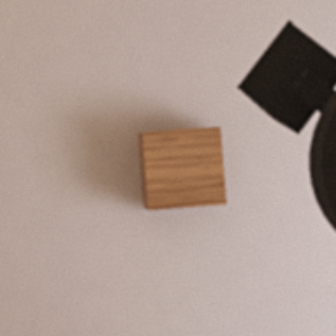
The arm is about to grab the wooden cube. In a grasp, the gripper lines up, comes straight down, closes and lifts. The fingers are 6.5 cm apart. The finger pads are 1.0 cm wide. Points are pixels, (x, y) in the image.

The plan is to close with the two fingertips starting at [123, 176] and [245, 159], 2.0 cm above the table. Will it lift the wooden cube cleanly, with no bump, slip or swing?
Yes.
